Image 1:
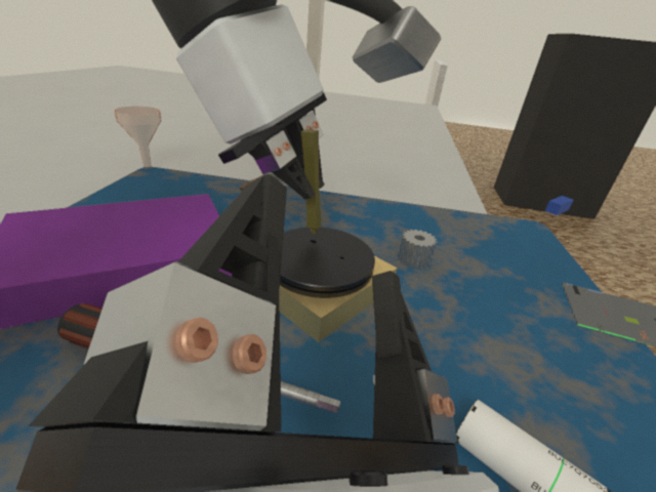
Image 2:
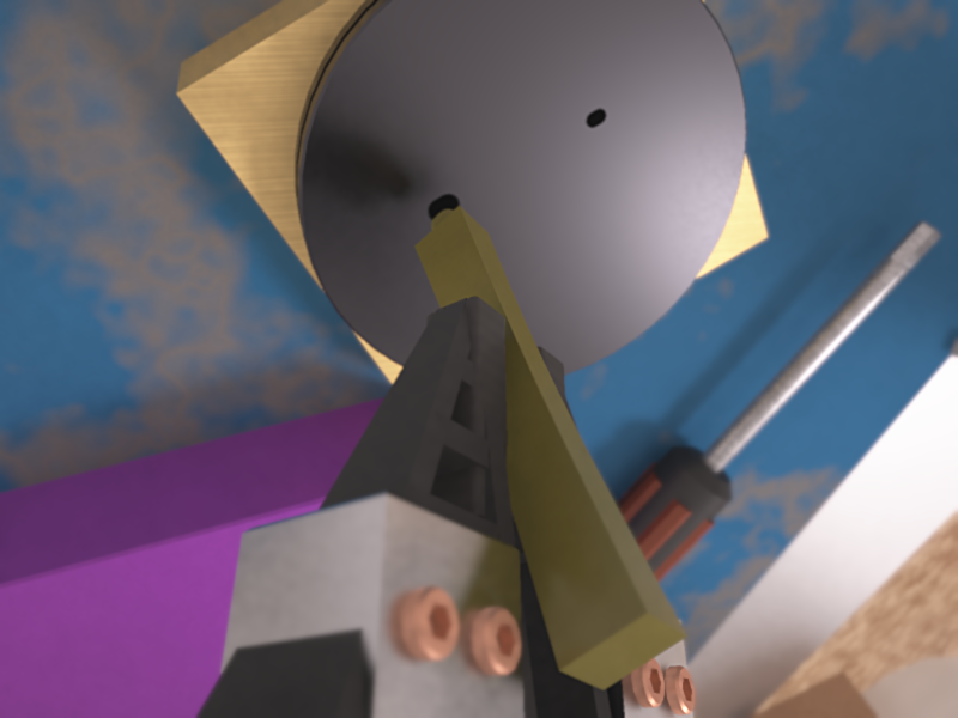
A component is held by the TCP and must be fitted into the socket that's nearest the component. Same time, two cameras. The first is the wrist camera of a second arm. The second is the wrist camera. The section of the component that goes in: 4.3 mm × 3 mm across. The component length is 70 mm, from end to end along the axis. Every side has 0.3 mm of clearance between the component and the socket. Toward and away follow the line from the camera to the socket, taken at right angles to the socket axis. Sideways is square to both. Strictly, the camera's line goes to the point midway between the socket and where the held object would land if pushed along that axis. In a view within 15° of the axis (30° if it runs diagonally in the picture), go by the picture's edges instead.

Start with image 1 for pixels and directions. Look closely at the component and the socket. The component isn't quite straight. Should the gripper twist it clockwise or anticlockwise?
clockwise
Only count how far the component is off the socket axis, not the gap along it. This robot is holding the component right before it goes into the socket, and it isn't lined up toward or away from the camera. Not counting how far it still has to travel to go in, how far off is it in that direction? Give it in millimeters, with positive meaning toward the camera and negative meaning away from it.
-1.6 mm
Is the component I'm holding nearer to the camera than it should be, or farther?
It's farther than it should be.
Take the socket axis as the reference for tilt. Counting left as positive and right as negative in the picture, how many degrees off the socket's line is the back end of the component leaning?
6°
